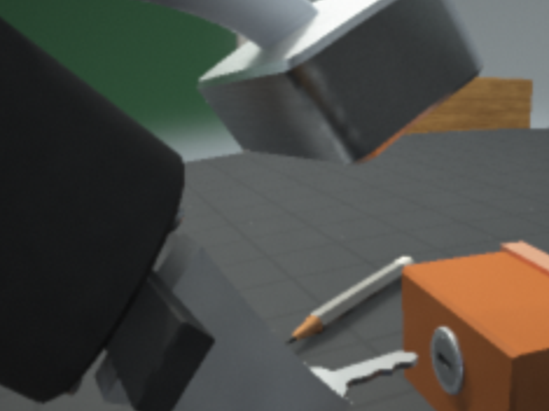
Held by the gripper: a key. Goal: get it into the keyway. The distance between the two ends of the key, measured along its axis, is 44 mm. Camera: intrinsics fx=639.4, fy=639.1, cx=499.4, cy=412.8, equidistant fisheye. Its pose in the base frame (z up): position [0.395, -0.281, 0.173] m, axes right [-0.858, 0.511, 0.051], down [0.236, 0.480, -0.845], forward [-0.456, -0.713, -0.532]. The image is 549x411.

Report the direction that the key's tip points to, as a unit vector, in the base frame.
[-0.98, -0.18, -0.02]
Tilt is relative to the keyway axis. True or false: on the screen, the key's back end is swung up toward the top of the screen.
False
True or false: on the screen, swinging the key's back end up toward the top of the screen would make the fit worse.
False
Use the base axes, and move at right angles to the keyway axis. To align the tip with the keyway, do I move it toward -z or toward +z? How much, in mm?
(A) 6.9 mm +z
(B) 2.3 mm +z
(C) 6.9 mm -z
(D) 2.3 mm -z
D
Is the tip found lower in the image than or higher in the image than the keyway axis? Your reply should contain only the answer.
higher
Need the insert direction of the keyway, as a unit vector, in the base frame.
[-1.00, 0.00, 0.00]
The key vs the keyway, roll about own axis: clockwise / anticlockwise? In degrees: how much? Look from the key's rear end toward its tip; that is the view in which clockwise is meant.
Unclear from this view: somewhere between 16 degrees clockwise and 21 degrees anticlockwise. I'd look again from closer, or from another side.
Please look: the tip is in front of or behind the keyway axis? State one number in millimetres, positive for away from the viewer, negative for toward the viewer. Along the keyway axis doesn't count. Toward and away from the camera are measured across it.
0.4
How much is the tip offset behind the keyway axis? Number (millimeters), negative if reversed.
0.4
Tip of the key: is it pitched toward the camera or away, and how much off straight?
Away, 10°
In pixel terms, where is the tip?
(415, 357)
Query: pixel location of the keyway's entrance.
(445, 361)
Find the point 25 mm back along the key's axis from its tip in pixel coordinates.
(334, 383)
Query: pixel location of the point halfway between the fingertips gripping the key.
(317, 400)
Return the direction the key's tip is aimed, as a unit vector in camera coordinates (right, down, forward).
[0.75, -0.30, 0.59]
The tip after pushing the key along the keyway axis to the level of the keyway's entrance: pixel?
(442, 351)
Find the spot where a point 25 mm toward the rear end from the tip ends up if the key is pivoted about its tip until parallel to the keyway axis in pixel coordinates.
(327, 377)
